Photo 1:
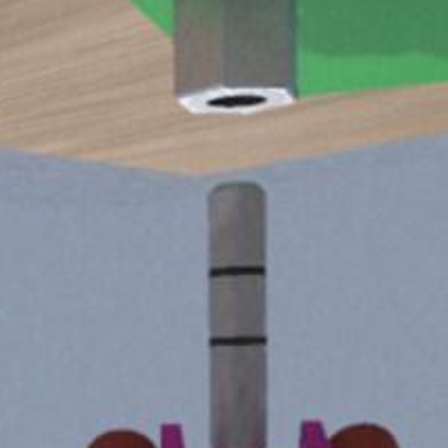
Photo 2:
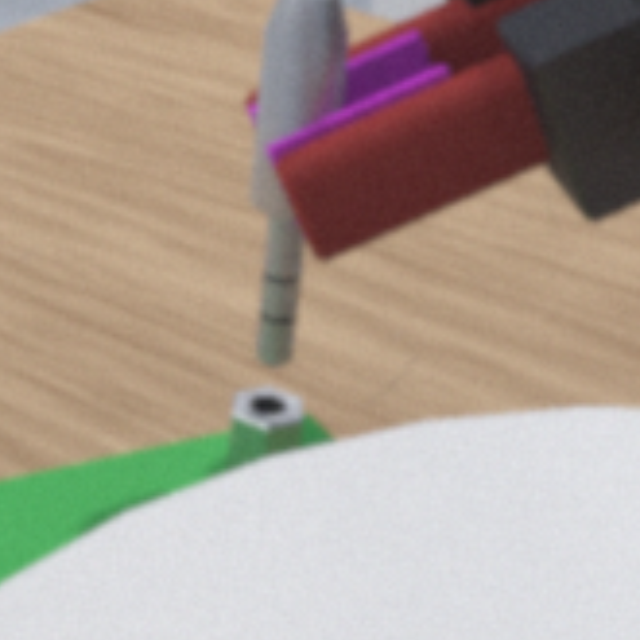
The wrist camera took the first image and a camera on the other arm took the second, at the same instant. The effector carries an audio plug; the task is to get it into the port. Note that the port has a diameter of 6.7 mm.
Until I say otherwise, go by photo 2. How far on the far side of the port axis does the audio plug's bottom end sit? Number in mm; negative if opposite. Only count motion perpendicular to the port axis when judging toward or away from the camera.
0.1
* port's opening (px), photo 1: (236, 101)
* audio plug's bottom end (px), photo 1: (236, 184)
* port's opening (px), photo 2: (268, 405)
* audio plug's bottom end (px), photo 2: (273, 361)
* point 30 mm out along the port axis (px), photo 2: (284, 250)
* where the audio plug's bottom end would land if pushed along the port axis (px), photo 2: (268, 405)
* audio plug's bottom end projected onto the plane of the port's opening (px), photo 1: (236, 100)
